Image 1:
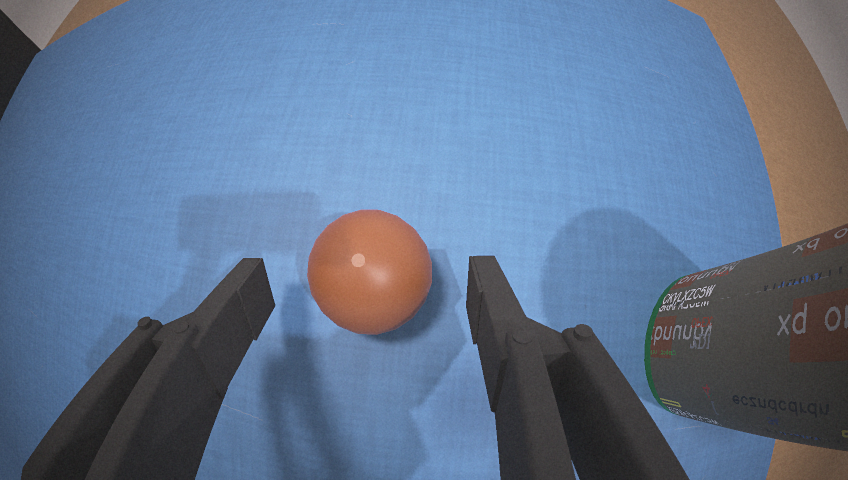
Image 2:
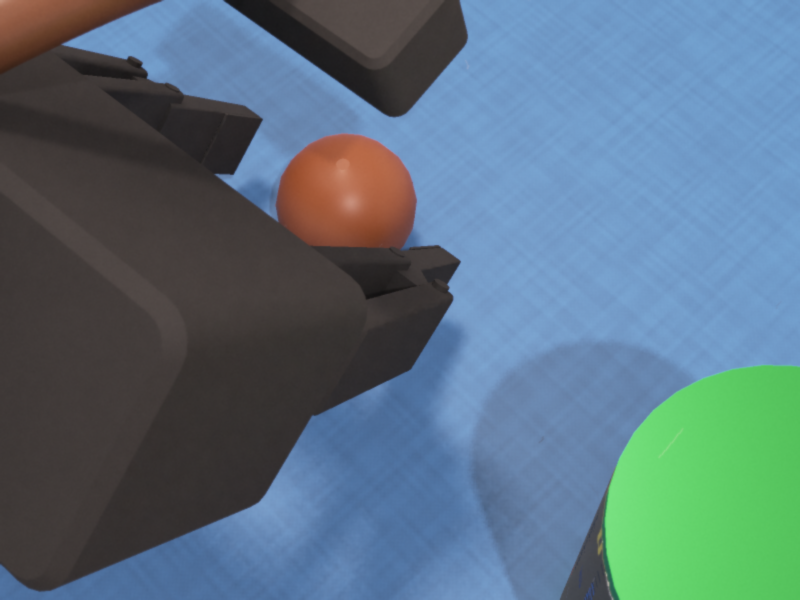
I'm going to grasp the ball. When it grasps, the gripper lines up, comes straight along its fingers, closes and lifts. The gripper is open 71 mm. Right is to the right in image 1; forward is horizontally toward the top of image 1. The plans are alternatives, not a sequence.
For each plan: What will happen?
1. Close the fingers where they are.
It's held firmly, and lifts cleanly.
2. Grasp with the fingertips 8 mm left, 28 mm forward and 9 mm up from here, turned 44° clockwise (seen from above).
A finger hits the ball on the way in.
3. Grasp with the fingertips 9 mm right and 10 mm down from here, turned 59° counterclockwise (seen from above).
The body of the gripper hits the can on the way in.
